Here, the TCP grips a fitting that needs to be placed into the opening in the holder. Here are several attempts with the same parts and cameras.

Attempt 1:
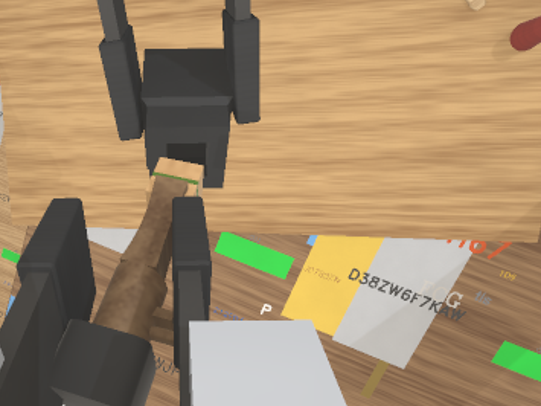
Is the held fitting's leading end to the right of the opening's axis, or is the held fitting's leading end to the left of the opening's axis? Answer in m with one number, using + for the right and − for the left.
-0.001

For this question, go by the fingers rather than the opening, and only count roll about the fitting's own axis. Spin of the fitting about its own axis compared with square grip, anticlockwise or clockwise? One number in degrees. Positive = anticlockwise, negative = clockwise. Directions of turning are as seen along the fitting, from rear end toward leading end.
1

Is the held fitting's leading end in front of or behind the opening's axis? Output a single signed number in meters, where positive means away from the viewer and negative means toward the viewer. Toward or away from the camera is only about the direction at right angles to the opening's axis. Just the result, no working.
-0.004
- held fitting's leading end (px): x=182, y=176

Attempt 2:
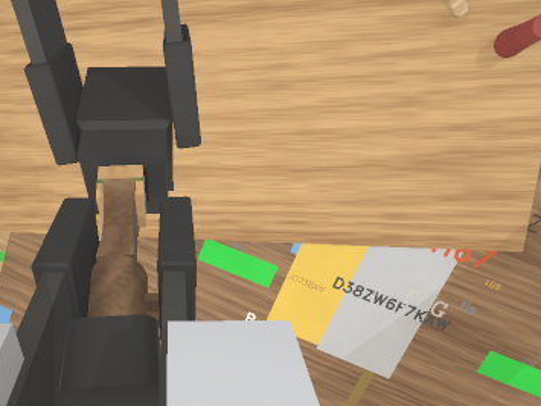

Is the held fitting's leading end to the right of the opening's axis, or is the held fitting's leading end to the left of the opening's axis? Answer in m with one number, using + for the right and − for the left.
-0.001

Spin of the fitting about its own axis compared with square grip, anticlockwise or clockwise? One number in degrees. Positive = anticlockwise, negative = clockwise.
0

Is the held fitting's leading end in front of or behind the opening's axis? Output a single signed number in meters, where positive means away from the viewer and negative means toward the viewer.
-0.002
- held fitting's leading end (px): x=123, y=181

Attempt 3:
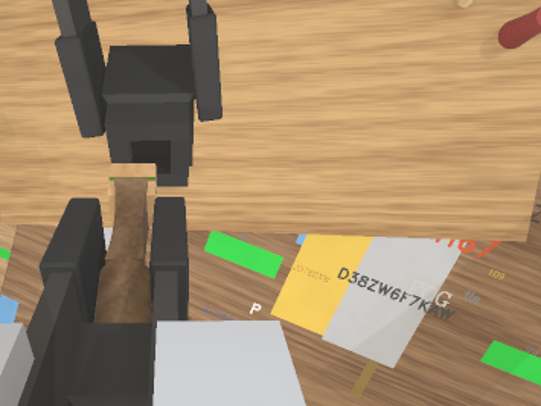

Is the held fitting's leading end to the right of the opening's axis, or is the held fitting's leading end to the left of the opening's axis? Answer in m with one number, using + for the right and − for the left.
-0.003

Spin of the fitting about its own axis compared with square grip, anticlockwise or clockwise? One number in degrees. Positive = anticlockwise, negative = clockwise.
-1

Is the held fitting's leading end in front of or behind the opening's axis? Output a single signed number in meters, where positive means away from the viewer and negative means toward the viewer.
-0.001
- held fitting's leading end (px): x=135, y=178

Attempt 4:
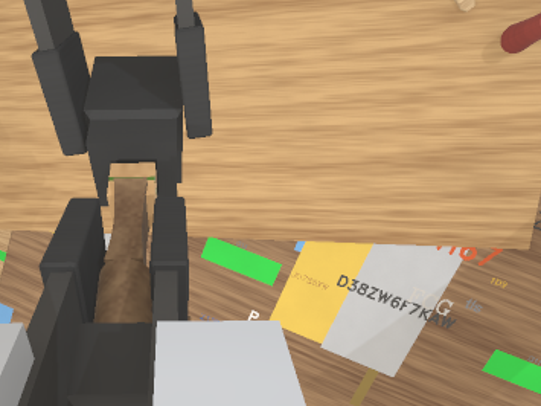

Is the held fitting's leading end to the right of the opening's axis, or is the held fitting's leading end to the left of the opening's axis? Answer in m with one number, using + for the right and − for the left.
0.000

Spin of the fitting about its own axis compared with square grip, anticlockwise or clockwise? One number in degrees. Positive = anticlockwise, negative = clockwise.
0

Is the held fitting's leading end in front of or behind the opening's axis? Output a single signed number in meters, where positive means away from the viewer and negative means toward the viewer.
0.000
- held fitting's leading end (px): x=135, y=178

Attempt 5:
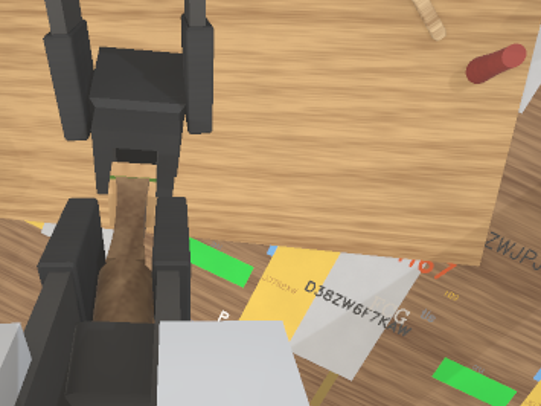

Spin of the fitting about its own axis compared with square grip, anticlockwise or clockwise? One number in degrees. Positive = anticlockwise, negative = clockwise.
-6

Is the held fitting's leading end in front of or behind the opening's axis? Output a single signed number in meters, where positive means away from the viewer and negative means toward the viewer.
0.000
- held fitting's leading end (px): x=134, y=179

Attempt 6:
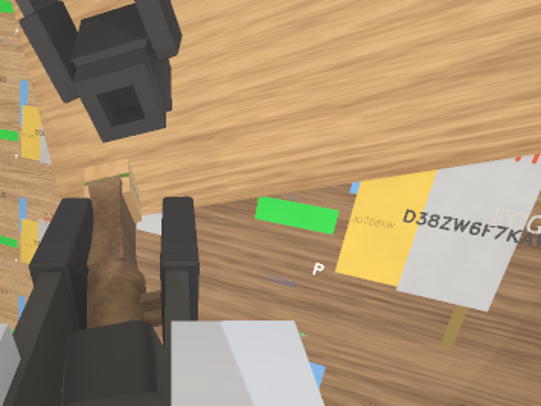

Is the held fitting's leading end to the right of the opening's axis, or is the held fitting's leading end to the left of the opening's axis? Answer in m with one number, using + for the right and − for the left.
0.000

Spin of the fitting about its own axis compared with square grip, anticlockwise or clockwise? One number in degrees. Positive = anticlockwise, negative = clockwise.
10

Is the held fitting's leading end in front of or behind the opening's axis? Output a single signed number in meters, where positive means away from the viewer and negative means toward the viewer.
0.000
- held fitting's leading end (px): x=112, y=178

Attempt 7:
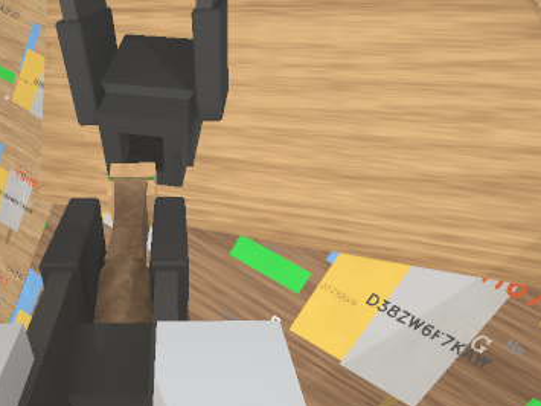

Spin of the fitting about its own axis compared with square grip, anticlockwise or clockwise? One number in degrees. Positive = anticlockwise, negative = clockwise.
0

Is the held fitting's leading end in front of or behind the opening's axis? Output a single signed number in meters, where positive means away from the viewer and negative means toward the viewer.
0.002
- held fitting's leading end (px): x=135, y=178

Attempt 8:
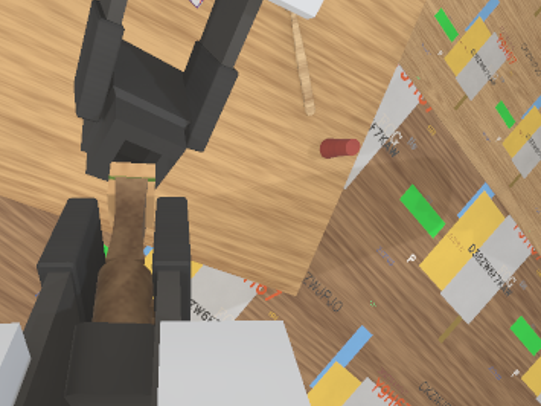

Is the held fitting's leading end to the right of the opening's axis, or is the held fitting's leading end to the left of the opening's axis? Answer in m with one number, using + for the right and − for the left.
0.000

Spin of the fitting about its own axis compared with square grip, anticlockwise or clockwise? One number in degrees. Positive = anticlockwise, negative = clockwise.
-5

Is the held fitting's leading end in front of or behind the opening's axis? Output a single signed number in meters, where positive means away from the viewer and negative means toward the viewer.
-0.005
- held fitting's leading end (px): x=133, y=178
